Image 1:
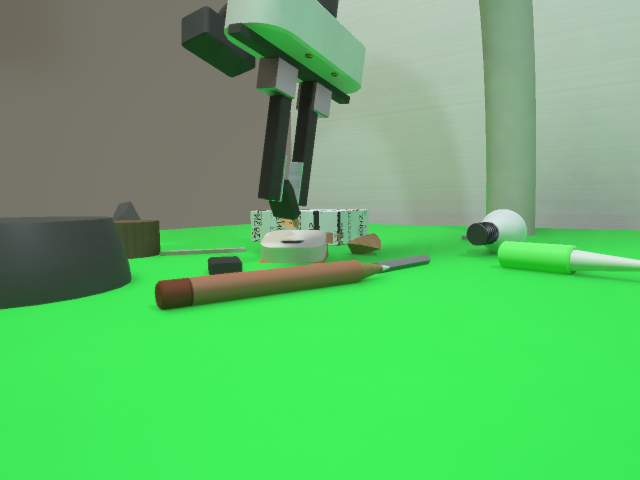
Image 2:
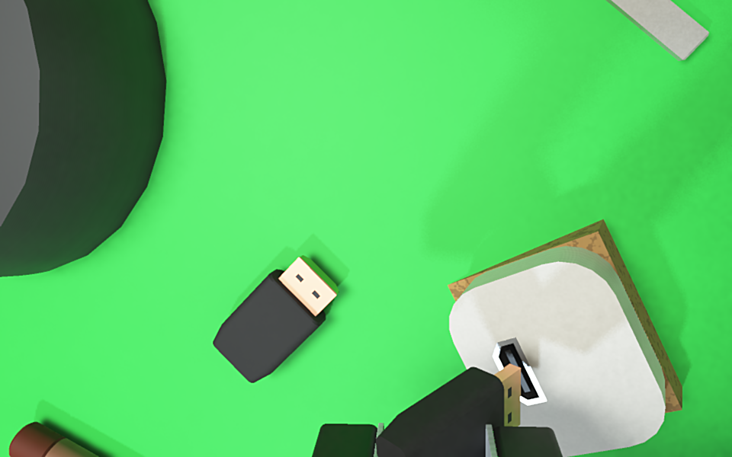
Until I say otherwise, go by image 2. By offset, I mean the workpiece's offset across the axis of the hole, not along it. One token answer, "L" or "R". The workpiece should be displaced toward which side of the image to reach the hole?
L

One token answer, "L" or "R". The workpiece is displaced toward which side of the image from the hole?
R

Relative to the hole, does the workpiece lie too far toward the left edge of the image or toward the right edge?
It lies too far toward the right edge.

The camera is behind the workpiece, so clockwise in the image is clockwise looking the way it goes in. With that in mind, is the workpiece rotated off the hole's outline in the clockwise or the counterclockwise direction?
It's rotated off in the clockwise direction.

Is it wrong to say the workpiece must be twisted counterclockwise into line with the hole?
No

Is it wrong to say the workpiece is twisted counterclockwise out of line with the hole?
Yes

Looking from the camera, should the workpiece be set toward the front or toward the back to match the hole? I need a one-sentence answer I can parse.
It should be set toward the back.

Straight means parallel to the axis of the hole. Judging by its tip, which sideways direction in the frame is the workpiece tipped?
Right

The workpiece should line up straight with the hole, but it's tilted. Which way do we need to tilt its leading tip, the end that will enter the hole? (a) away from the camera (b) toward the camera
a

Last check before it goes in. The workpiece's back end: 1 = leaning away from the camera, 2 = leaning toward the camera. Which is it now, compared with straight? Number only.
1
